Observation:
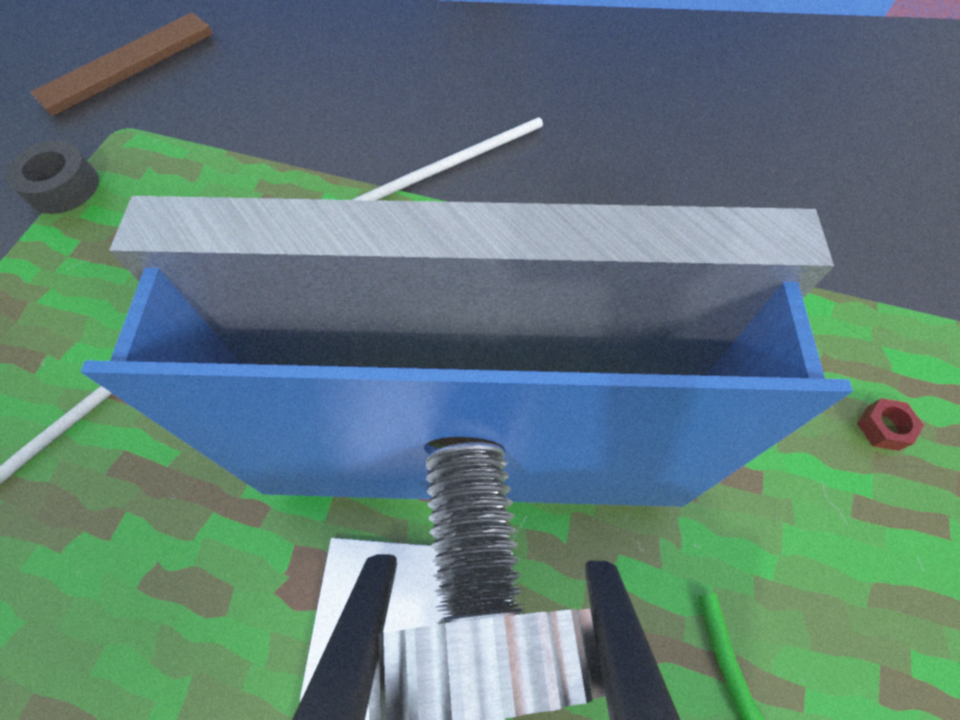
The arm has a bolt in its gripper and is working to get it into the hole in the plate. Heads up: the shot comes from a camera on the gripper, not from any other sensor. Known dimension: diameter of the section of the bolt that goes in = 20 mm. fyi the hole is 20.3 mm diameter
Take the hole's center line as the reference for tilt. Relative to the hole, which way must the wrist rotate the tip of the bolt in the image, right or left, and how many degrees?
Right, 8 degrees
